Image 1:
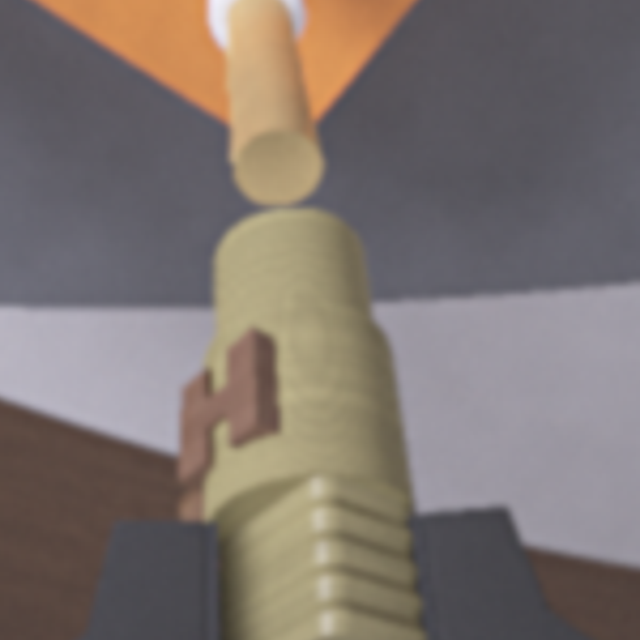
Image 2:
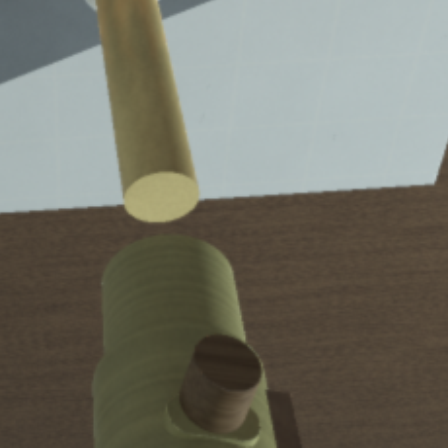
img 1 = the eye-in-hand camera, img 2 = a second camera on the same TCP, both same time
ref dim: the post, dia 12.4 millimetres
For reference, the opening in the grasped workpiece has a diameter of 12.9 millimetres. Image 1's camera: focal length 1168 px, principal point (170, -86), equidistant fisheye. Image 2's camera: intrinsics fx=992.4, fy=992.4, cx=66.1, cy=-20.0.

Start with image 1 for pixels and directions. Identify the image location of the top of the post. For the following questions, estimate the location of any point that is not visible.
(278, 168)
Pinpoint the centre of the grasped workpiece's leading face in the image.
(289, 261)
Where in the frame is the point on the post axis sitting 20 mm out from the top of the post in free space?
(288, 246)
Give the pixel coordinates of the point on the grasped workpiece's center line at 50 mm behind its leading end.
(316, 604)
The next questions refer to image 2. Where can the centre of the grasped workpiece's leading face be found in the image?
(167, 282)
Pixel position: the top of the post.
(161, 197)
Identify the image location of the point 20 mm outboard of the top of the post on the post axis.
(181, 306)
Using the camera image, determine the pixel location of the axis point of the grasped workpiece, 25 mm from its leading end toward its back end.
(184, 433)
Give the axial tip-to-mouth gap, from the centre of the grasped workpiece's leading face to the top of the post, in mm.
18.0 mm
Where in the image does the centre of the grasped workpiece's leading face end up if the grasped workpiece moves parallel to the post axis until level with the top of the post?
(150, 185)
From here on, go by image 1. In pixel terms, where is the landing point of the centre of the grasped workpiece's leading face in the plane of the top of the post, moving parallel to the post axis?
(280, 190)
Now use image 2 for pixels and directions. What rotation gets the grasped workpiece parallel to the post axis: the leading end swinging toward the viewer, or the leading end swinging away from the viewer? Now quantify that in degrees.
Toward, 10.2°
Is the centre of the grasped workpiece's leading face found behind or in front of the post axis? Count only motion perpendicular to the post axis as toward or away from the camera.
In front
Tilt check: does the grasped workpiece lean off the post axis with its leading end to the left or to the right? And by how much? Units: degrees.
Right, 2.5°
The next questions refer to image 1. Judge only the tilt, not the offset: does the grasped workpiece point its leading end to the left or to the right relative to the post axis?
Right
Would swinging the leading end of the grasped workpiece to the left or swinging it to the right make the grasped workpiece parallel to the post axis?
Left
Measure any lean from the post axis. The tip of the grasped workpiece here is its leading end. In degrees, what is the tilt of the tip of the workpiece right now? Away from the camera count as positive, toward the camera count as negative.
-10.4°
